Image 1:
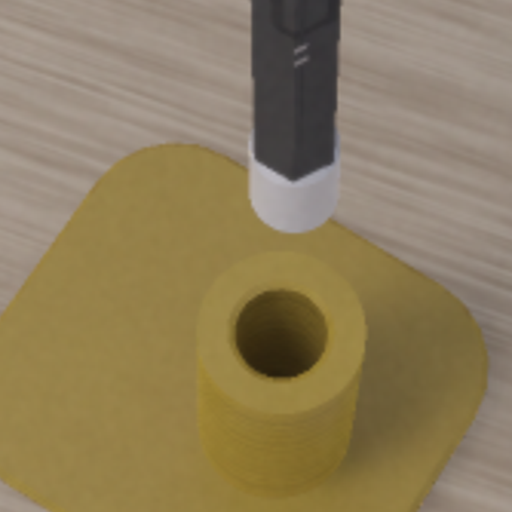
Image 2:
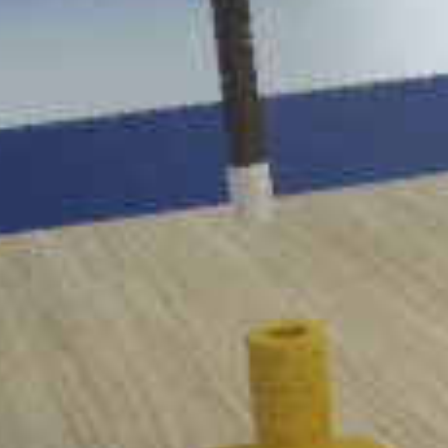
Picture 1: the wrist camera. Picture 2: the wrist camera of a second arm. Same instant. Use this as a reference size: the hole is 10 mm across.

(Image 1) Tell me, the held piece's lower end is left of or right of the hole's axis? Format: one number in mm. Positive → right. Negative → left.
0.3
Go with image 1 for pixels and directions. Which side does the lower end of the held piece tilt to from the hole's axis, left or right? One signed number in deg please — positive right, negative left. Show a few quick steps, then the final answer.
Lower end at (294, 195)
30 mm back along its center line: (295, 62)
If it were straight, that would be at (303, 74)
The difference has a component of 8.2 px left
At about 11.2 px/mm, that's 8.2 / 11.2 = 0.7 mm
Its top leans asin(0.7 / 30) = 1° that way, so its lower end points right
So: 1
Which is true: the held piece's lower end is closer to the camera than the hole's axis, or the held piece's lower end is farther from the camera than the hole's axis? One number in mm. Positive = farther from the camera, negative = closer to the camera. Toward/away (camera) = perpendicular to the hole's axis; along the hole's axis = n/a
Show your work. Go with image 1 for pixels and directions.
Image 1: lower end at (294, 195), hole at (281, 331)
Image 2: lower end at (253, 222), hole at (285, 331)
Let g be the gap along the axis, d the offset away from image 1's camera, and s the offset to the right in image 1
s ≈ 0.3 mm
In image 1 it looks 13.3 mm out along the axis: 0.31 g + 0.95 d = 13.3
In image 2 it looks 23.8 mm out along the axis: 0.95 g - 0.16 d + 0.27 s = 23.8
Solving: g = 25.9 mm, d = 5.5 mm
So: 5.5
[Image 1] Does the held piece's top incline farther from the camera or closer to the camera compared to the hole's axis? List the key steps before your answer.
If it were straight, the held piece would be seen about 21° from end-on
It's seen about 23° from end-on
Its top leans 23 - 21 = 2° farther from the camera, so its lower end points closer to the camera
So: Farther
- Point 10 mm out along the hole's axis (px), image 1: (283, 300)
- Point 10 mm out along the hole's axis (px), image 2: (281, 288)
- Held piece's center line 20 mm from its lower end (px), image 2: (243, 130)
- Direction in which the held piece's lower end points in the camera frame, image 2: [0.09, 0.90, 0.42]
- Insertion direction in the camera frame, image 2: [0.07, 0.92, 0.39]
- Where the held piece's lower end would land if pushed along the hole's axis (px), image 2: (263, 336)
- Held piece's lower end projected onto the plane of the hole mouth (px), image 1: (287, 282)
